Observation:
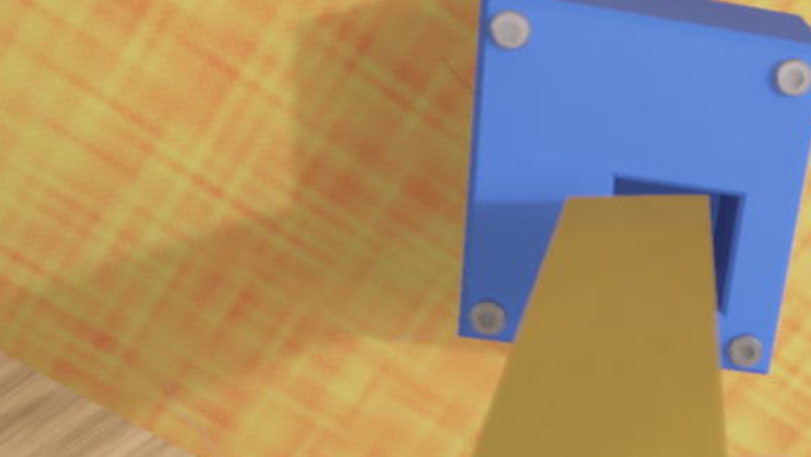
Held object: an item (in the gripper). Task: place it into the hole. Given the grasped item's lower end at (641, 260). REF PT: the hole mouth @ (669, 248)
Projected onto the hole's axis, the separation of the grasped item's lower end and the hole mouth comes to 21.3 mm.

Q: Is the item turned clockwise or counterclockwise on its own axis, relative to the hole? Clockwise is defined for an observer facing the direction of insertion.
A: Counterclockwise
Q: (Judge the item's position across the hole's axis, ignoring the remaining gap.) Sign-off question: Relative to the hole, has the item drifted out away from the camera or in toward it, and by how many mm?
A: In toward the camera, 4.6 mm
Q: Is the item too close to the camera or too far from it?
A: Too close
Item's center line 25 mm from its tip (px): (634, 316)
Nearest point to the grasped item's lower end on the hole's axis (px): (668, 288)
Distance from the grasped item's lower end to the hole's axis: 6.5 mm
